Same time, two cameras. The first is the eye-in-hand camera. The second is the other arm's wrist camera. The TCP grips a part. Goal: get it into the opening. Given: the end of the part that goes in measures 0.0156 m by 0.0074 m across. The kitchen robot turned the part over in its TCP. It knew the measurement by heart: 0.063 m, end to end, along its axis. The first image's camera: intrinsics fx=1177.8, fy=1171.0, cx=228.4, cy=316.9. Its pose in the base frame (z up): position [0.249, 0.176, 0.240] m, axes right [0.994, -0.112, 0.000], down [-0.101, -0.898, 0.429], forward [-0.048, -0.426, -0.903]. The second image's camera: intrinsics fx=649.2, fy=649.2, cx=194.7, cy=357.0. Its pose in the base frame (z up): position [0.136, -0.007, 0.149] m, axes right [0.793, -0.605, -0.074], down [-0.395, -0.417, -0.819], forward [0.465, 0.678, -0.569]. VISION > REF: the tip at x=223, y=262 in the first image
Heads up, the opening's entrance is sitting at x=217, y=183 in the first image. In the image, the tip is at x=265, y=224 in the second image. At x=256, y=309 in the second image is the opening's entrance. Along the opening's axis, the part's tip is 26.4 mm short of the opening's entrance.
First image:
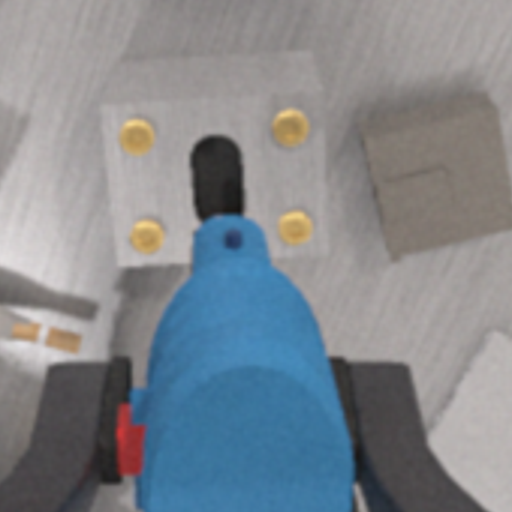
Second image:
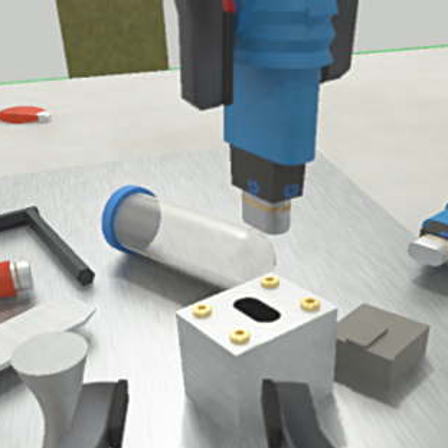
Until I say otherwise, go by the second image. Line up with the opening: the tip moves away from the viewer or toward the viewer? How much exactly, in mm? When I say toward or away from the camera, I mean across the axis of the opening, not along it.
2.1 mm away

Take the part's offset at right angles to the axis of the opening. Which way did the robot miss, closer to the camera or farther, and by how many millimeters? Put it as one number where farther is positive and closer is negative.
-2.1 mm

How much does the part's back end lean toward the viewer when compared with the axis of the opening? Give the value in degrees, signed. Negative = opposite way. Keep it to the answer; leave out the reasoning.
-1

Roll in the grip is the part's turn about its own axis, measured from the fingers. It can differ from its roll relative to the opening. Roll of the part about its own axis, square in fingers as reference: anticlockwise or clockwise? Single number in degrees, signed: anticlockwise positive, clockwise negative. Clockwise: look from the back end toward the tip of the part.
0

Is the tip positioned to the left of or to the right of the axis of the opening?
right

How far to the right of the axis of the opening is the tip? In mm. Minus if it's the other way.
2.8

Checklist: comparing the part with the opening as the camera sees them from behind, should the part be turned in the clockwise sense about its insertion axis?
No

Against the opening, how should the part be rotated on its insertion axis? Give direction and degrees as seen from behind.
Anticlockwise 4°
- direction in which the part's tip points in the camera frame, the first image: [-0.04, -0.43, 0.90]
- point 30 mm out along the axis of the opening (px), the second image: x=254, y=209
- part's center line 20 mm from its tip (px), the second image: x=267, y=145
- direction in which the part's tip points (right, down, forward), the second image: [0.04, 0.83, 0.55]
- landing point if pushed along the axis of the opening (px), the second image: x=266, y=313
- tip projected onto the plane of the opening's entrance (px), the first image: x=224, y=201

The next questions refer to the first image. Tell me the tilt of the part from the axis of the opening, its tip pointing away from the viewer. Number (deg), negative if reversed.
0
